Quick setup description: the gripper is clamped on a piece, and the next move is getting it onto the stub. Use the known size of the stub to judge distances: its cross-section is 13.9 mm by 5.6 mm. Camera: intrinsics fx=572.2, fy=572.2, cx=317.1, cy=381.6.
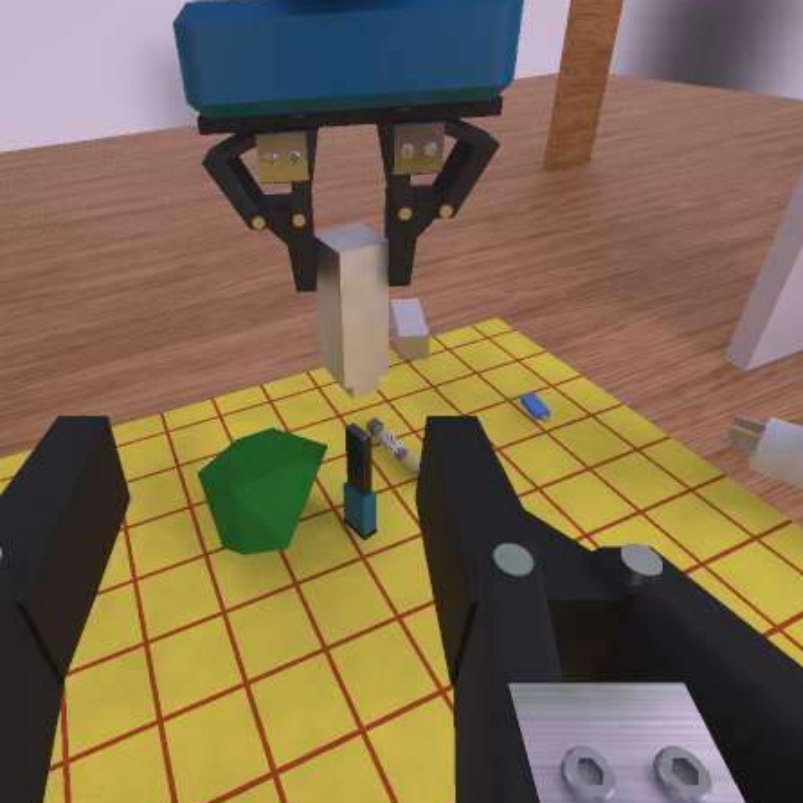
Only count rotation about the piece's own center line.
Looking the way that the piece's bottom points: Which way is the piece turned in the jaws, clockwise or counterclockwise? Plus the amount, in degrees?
25° counterclockwise
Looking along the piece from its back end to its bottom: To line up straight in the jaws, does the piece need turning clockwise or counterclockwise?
Clockwise
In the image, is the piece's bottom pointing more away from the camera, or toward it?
Away
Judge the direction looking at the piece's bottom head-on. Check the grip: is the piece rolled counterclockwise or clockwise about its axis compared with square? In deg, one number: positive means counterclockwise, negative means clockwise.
-25
